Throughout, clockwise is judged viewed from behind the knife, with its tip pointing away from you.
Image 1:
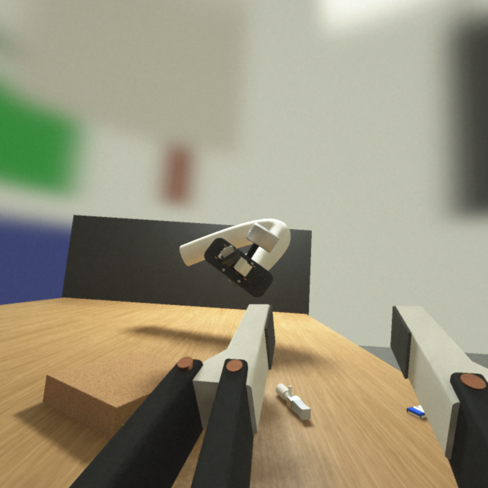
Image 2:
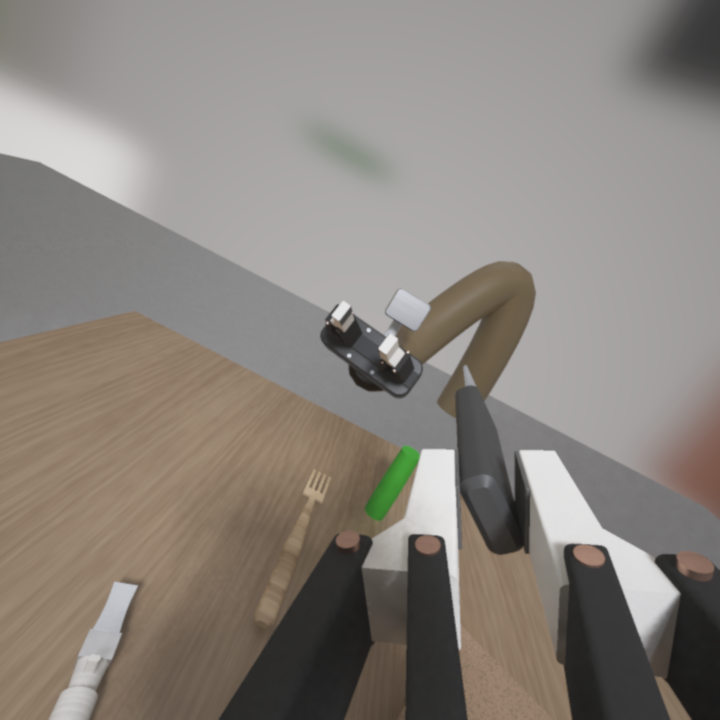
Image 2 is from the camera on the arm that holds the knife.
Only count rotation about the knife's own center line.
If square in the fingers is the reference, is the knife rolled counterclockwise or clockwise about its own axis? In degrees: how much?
counterclockwise, 21 deg

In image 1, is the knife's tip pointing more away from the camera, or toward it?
toward

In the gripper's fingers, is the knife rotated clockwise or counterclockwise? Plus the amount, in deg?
counterclockwise, 21 deg
